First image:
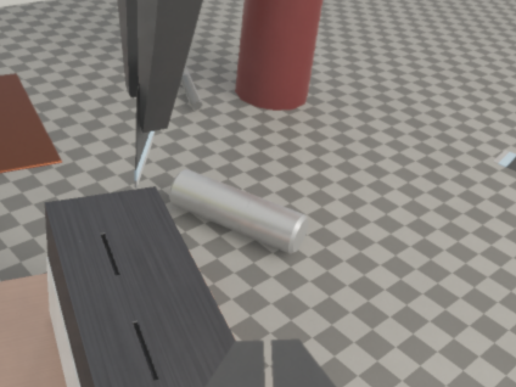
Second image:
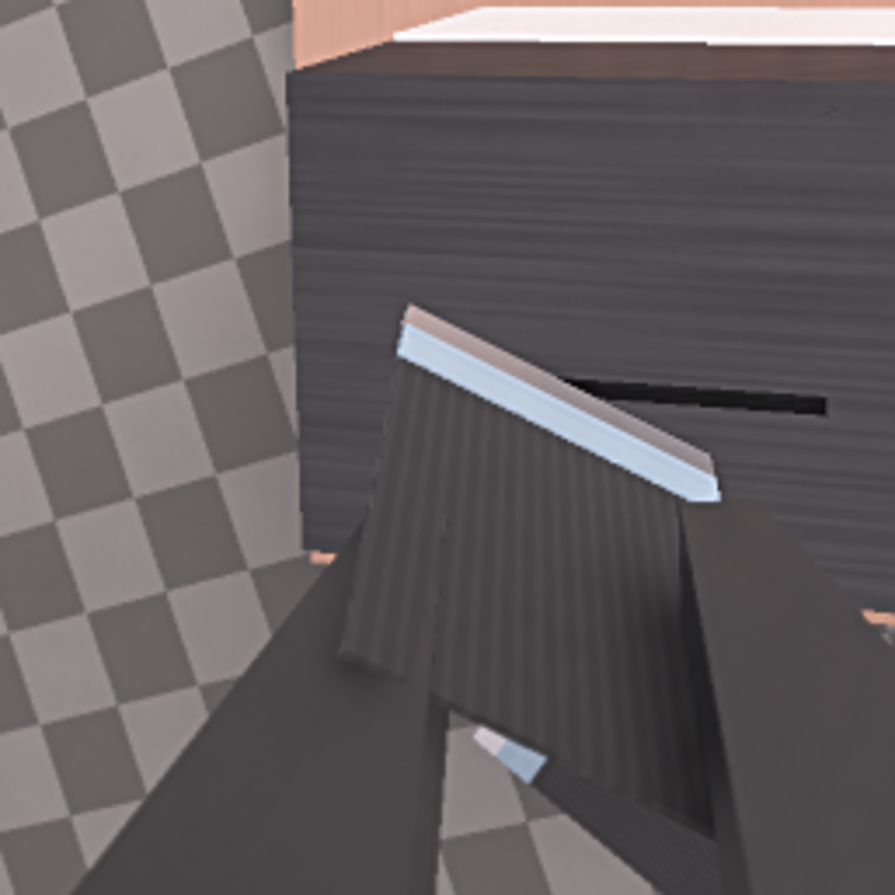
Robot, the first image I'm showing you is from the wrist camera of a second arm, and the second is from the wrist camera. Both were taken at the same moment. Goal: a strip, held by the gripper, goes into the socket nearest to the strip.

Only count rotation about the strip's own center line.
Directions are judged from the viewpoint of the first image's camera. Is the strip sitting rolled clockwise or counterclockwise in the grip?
Clockwise

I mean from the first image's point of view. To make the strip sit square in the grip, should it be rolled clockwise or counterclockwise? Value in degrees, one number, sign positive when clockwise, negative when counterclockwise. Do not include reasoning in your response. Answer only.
-30
